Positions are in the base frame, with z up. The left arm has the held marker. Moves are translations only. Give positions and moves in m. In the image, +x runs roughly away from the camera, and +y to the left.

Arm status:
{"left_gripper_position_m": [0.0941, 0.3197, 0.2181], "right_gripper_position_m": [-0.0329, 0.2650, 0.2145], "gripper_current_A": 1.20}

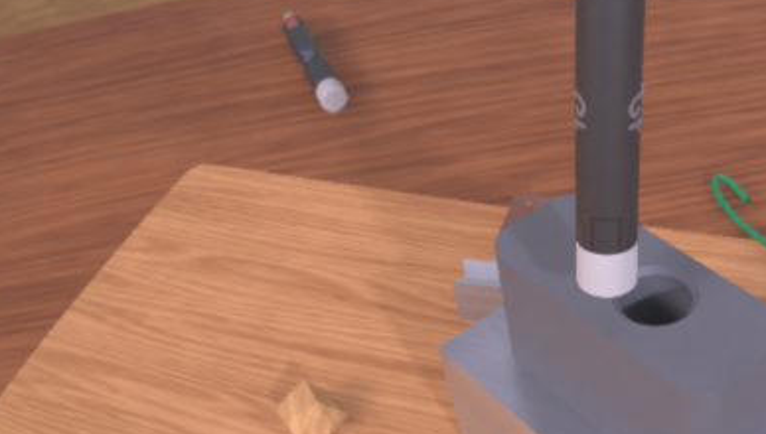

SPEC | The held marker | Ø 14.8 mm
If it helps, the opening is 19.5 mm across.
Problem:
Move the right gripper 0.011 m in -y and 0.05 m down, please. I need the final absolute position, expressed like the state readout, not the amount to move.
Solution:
[-0.0329, 0.2540, 0.1645]

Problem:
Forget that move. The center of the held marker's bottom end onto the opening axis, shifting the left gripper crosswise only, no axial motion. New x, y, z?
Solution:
[0.1009, 0.3078, 0.2181]
